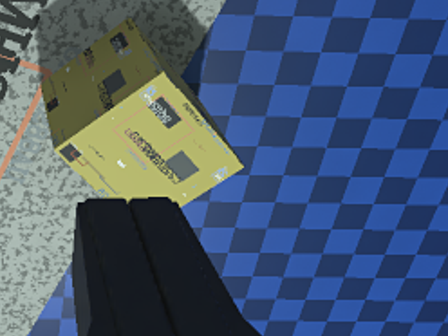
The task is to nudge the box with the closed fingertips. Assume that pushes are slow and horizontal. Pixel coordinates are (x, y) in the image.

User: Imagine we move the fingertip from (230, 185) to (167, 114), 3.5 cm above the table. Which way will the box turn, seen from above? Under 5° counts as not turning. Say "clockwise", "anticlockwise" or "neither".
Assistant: anticlockwise
